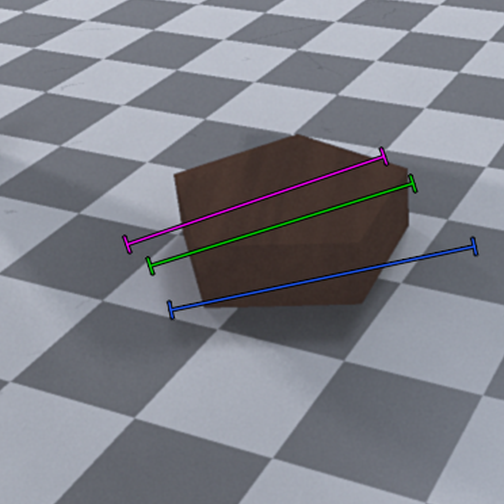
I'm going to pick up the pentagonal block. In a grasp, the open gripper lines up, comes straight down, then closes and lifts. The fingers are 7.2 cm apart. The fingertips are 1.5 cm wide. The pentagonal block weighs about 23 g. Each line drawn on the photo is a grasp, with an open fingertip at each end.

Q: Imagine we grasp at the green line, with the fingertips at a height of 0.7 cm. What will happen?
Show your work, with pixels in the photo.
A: Open fingertips: (150, 265) and (412, 183)
Way in: clear.
The fingers overlap it by 1.0 cm from their tips.
Width at the pads: 5.6 cm
Once gripped, the pads press on it about 20° from head-on.
Weight: about 23 g
Center of mass: (289, 219), 0.1 cm horizontally from the middle of where it's gripped
The pads can hold that.
Answer: It's held firmly, and lifts cleanly.
